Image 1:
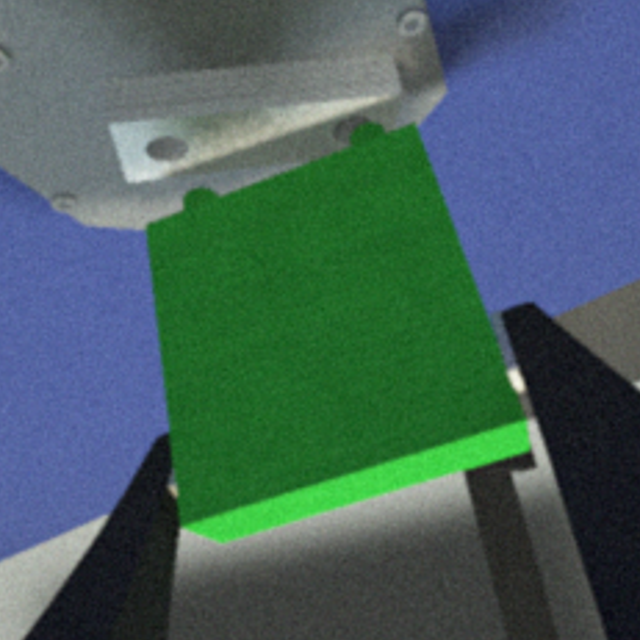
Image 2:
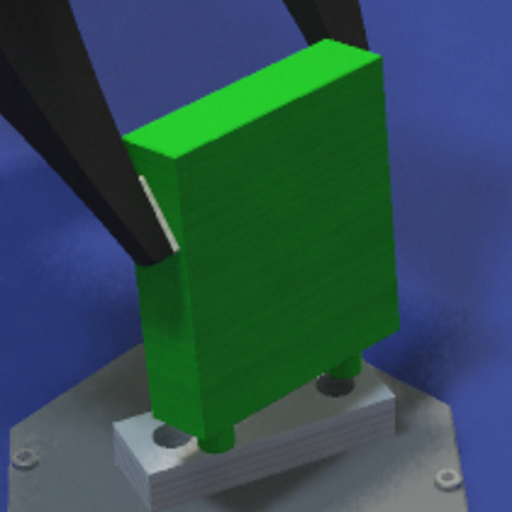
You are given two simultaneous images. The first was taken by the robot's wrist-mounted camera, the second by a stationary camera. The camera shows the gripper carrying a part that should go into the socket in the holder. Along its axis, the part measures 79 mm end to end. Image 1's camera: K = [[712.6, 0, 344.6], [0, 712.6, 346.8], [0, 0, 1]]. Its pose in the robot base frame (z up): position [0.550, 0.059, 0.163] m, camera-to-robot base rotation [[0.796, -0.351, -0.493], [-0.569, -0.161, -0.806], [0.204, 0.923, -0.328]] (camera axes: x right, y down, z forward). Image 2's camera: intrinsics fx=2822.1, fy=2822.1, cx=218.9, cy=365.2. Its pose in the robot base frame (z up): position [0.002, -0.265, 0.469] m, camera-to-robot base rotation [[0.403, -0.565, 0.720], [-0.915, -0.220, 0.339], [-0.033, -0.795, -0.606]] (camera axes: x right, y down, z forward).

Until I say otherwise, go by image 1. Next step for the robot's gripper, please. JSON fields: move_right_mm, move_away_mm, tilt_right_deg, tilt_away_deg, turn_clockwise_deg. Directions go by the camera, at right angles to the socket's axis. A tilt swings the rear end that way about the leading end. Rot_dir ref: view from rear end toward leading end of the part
{"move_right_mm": -3.3, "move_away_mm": -6.8, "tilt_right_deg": -1, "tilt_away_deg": 8, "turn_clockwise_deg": 20}
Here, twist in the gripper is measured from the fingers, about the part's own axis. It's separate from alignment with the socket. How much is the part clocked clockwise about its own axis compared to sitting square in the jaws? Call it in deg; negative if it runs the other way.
5.7
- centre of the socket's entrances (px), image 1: (261, 139)
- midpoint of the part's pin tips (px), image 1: (282, 166)
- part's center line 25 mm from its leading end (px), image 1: (302, 252)
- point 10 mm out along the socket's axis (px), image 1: (269, 176)
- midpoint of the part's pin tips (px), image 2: (282, 407)
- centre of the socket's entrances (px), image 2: (254, 410)
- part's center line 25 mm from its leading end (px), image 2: (273, 313)
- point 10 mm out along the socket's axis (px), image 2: (253, 375)
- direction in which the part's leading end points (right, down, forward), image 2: [0.09, 0.87, 0.49]
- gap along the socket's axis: 3.5 mm
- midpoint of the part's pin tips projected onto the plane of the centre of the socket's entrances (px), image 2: (282, 419)
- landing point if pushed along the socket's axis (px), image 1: (279, 154)
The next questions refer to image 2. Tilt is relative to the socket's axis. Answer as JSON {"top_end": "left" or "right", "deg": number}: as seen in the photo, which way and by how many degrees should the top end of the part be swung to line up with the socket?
{"top_end": "right", "deg": 3.2}
